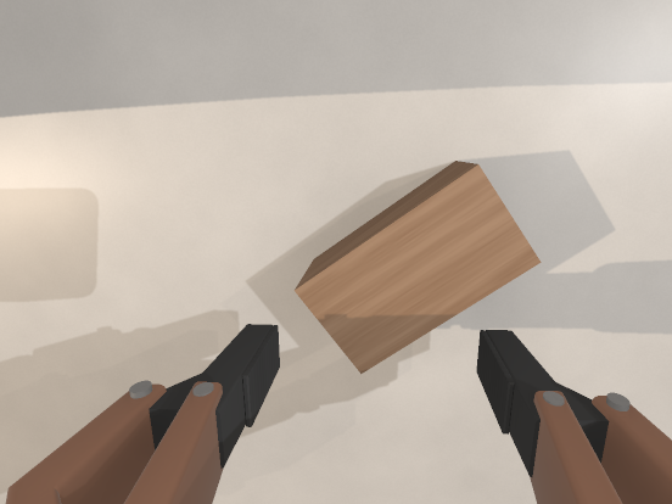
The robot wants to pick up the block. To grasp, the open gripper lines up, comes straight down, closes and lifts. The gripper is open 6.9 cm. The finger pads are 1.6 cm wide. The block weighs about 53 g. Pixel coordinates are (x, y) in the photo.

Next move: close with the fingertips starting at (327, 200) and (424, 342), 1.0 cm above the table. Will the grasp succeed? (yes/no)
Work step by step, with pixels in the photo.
Way in: clear.
The fingers overlap it by 2.3 cm from their tips.
Width at the pads: 3.7 cm
Once gripped, the pads press on it head-on.
Weight: about 53 g
Center of mass: (411, 260), 1.4 cm horizontally from the middle of where it's gripped
The pads can hold that.
Answer: yes
